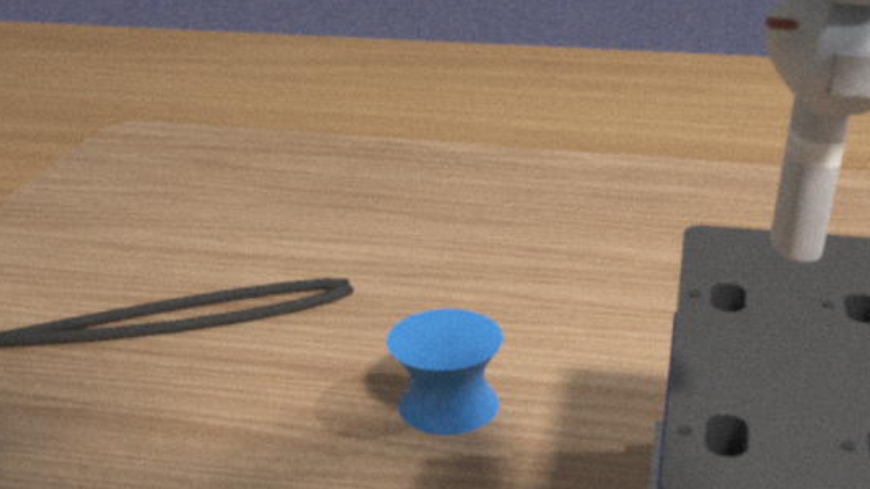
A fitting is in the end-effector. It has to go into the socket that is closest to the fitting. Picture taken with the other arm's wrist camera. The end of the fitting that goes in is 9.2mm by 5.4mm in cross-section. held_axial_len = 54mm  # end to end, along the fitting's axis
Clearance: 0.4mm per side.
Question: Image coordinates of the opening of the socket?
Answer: (726, 435)
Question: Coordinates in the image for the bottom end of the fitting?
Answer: (794, 248)
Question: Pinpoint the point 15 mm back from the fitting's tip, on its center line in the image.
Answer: (817, 129)
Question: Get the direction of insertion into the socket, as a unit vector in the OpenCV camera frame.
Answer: [-0.02, 0.81, 0.59]
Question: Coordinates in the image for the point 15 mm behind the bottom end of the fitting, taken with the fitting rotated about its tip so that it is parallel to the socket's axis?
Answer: (813, 132)
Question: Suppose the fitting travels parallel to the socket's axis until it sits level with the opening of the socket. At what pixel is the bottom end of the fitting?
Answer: (763, 438)
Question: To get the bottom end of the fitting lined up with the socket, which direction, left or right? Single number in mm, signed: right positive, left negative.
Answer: -5.2
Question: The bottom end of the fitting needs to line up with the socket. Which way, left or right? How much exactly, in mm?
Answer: left, 5.2 mm
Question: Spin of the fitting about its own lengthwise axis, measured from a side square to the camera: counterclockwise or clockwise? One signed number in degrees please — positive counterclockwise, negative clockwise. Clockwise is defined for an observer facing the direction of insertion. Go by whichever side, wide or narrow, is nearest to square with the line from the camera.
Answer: 19
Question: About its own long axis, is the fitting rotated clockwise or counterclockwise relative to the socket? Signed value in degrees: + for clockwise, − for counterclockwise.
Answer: -12
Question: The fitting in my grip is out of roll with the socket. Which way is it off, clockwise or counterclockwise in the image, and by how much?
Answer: Counterclockwise, by 12°.
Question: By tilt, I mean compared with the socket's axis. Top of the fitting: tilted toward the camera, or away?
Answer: Away
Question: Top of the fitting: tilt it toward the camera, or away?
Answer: Toward
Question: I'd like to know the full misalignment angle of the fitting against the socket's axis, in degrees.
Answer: 5 deg
